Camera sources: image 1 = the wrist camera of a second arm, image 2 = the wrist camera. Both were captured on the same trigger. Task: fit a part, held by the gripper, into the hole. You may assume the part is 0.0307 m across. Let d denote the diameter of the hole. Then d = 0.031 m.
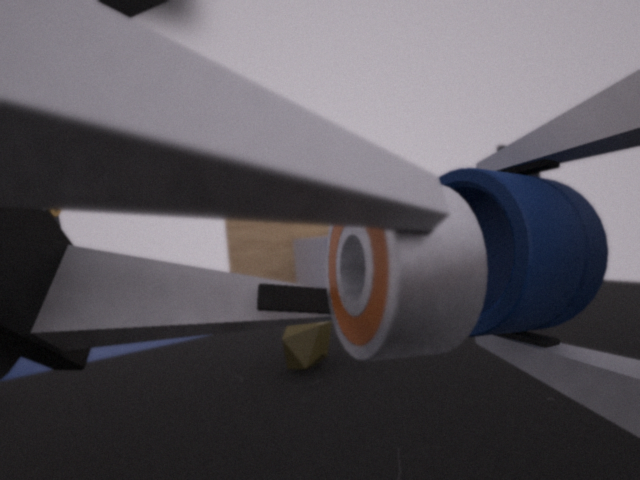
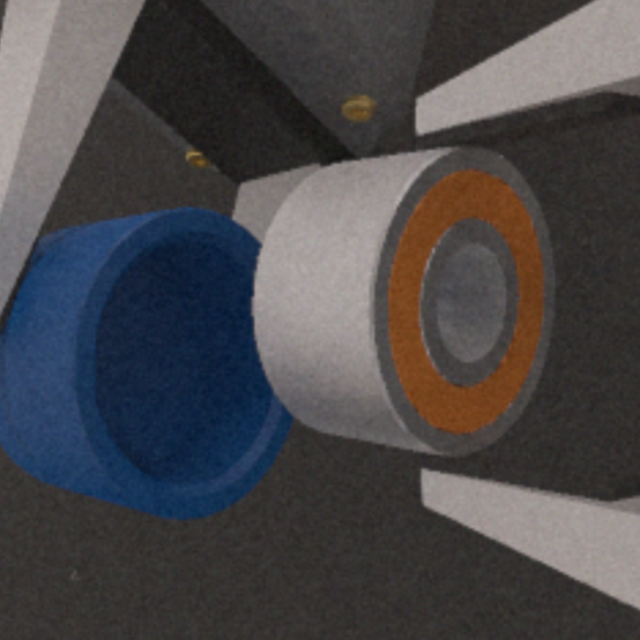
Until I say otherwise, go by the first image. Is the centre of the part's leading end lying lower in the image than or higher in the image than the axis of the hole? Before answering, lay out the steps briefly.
Leading end at (420, 267), hole at (449, 252)
Gap along the axis ≈ 16.3 mm
Pushed straight in, it lands at (486, 267)
Its miss has a component of 14.5 px toward the bottom of the picture
Scale that way ≈ 4.51 px/mm
Offset = 14.5 / 4.51 = 3.2 mm
=> Lower

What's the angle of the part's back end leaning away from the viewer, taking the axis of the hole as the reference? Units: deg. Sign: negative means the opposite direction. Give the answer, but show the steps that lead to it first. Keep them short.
If it were straight, the part would be seen about 52° from end-on
It's seen about 55° from end-on
Its back end leans 55 - 52 = 3° away from the viewer, so its leading end points toward the viewer
=> 3

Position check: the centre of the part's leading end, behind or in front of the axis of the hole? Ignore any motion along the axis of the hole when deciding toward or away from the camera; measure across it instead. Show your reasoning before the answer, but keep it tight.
The first image: leading end at (420, 267), hole at (449, 252)
The second image: leading end at (351, 299), hole at (199, 363)
Let g be the gap along the axis, d the offset away from the first image's camera, and s the offset downward in the first image
s ≈ 3.2 mm
In the first image it looks 4.9 mm out along the axis: 0.73 g + 0.68 d - 0.02 s = 4.9
In the second image it looks 16.3 mm out along the axis: 0.7 g - 0.28 d + 0.66 s = 16.3
Solving: g = 16.2 mm, d = -10.1 mm
=> In front
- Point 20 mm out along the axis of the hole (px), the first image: (375, 251)
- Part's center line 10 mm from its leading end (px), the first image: (372, 267)
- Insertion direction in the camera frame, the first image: [0.94, 0.01, 0.35]
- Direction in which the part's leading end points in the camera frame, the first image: [0.96, 0.01, 0.29]
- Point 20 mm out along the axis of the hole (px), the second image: (336, 371)
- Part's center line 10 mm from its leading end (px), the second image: (434, 302)
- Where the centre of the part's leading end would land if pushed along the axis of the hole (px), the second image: (241, 303)
